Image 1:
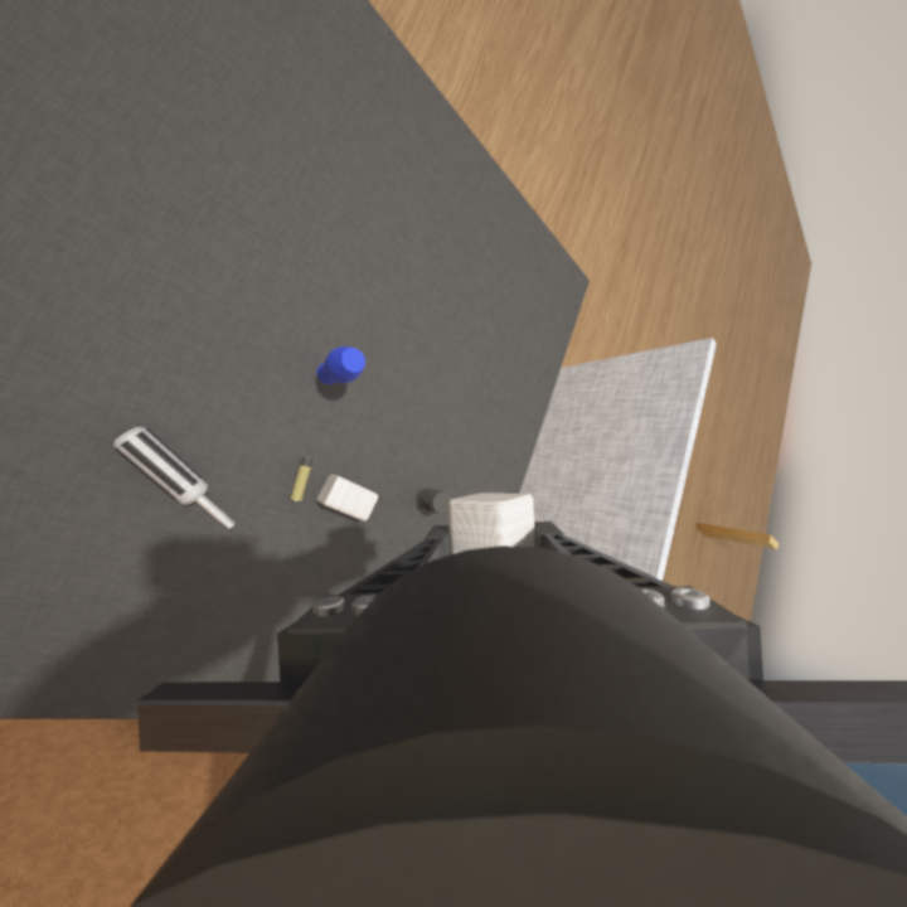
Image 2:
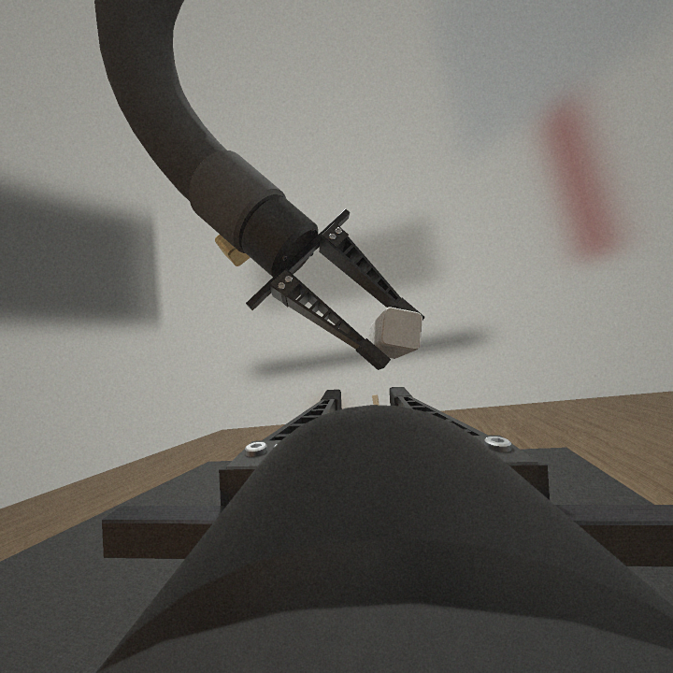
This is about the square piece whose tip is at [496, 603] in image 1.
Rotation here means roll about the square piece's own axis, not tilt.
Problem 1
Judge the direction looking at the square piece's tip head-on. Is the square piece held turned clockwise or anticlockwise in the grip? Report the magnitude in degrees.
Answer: 32 degrees anticlockwise
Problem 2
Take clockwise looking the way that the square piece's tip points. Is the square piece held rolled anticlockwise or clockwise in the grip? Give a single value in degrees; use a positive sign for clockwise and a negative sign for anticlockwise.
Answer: +32
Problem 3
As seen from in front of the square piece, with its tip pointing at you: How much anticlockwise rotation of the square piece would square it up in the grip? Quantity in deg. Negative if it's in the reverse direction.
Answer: -32
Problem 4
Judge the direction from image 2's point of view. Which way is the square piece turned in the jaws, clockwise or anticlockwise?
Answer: anticlockwise
